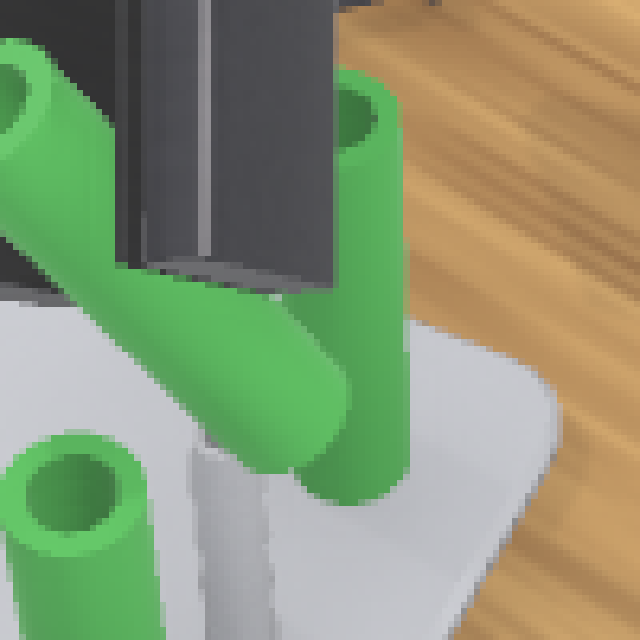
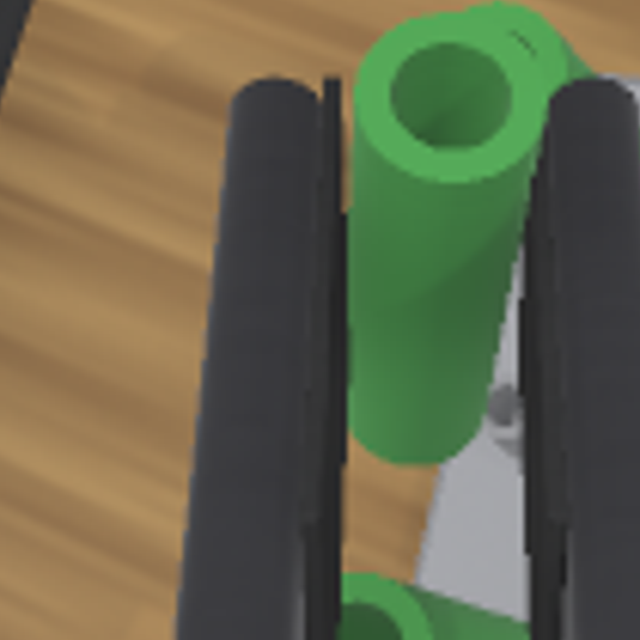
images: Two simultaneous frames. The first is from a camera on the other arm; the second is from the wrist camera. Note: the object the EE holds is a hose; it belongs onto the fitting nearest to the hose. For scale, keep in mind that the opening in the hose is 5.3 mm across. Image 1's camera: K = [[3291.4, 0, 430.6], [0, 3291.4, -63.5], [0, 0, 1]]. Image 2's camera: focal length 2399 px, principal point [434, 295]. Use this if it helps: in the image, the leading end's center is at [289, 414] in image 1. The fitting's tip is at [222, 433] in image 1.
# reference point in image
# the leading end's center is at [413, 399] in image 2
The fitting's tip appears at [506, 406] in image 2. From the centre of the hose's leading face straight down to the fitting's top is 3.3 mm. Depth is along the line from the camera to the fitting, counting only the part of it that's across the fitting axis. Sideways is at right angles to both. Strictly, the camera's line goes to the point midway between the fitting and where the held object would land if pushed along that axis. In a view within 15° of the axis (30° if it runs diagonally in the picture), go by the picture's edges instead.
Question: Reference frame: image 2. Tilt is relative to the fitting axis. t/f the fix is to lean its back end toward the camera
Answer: false
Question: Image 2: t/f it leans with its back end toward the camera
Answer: true
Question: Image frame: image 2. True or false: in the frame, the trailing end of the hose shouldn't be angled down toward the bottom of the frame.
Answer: False
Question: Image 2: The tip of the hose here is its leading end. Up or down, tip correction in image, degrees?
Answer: Up 20.9°
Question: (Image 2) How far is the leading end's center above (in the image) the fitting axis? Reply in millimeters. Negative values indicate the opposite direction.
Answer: -2.2
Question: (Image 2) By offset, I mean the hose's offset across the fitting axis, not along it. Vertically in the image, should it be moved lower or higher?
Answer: Higher
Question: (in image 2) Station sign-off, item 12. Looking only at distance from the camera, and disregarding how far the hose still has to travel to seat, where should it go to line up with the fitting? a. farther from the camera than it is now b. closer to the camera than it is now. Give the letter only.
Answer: b
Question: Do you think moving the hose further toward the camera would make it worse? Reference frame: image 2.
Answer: No
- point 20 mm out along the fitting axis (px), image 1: [202, 226]
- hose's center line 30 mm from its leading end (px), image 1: [37, 158]
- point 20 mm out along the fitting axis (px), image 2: [380, 333]
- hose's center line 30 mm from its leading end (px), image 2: [443, 154]
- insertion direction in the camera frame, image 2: [0.34, 0.22, 0.91]
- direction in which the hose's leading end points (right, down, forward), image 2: [-0.05, 0.41, 0.91]
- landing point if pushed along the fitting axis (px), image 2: [433, 410]
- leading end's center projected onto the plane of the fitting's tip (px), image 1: [291, 447]
